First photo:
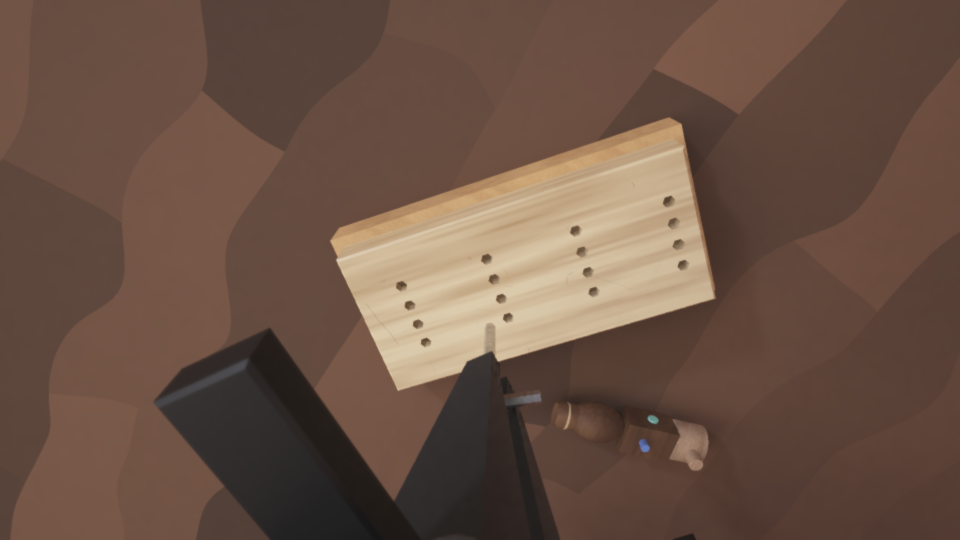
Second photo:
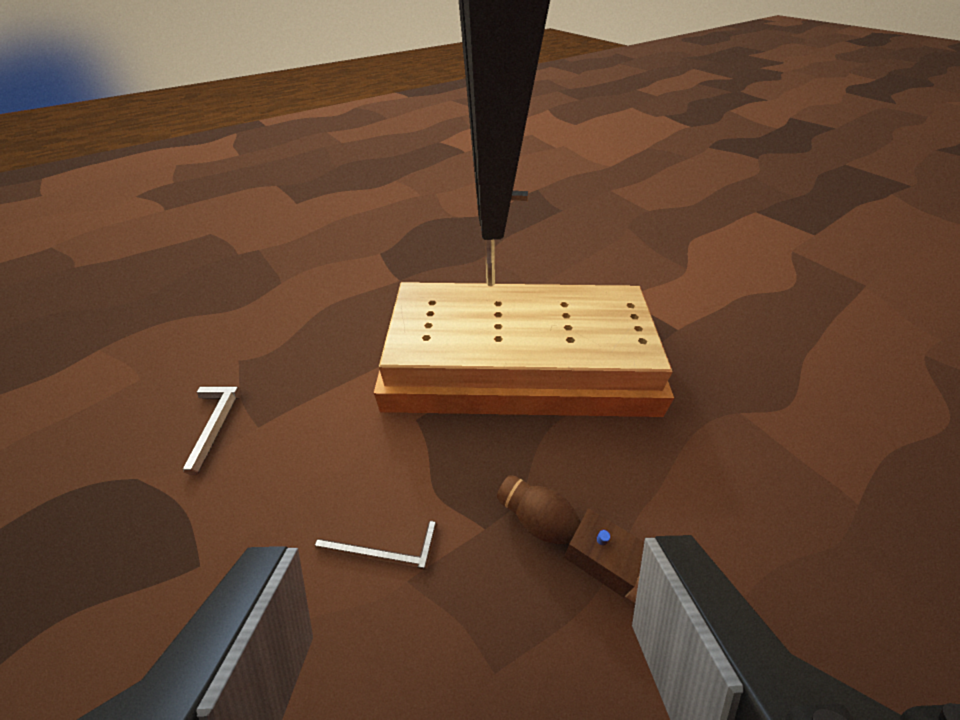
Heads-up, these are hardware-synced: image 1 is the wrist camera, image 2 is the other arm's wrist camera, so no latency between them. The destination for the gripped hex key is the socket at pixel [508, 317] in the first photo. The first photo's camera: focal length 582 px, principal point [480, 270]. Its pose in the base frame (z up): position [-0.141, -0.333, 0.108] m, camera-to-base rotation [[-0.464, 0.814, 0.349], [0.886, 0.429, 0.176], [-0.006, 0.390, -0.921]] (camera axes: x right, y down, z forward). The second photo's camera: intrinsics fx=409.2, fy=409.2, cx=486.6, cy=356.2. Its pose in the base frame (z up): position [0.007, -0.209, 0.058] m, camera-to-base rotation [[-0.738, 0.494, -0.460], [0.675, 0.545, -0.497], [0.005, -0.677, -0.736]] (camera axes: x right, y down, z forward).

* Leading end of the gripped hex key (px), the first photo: [490, 326]
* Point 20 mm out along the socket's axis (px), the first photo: [511, 351]
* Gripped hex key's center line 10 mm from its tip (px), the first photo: [489, 346]
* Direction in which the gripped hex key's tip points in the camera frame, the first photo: [0.03, -0.42, 0.91]
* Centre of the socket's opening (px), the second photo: [498, 339]
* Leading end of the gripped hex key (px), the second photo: [490, 284]
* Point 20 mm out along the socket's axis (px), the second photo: [499, 297]
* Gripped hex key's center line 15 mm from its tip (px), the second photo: [489, 248]
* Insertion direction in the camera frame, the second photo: [-0.01, 0.68, 0.74]
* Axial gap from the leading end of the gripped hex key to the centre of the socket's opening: 19.0 mm
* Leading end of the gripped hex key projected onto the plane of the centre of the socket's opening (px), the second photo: [490, 323]
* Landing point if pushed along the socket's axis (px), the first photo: [489, 296]
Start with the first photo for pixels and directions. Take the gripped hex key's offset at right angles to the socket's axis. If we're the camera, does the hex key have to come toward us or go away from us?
away from us
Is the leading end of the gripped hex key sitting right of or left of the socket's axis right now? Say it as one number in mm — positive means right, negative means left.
-5.4
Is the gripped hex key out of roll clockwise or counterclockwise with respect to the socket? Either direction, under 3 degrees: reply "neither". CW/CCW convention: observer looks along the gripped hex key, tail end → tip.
Clockwise
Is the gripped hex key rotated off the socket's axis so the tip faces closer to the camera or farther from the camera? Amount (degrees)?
Closer, 2 degrees
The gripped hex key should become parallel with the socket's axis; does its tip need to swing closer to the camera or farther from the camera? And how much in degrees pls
Farther, 2 degrees
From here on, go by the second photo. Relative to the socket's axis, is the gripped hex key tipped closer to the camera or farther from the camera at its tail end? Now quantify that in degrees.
Closer, 1 degree
